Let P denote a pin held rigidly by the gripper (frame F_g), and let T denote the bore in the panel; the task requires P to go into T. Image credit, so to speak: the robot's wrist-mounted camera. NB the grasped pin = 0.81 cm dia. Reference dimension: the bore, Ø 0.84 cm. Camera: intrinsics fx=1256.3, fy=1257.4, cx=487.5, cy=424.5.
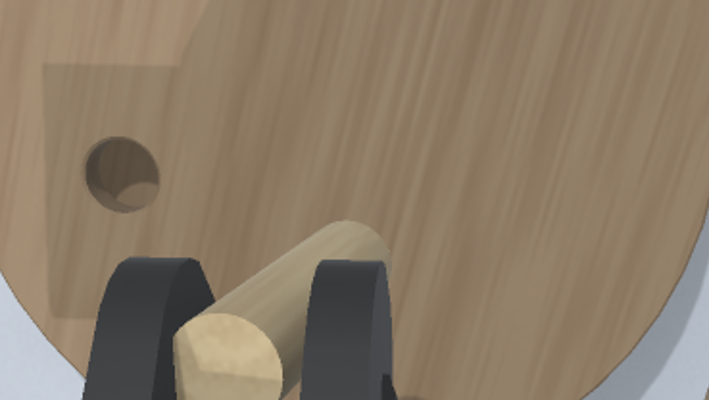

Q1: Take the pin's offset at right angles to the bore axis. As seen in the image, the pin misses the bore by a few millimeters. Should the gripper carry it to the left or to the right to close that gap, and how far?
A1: To the left, 29 mm
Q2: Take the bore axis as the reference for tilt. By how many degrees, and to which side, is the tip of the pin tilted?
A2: 7° to the right
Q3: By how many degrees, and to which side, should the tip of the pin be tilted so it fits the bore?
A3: 7° to the left
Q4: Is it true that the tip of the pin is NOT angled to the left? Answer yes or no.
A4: yes
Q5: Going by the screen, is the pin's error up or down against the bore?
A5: The error is down on the screen.
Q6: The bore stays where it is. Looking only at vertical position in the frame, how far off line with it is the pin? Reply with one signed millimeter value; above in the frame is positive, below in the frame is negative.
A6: -4 mm
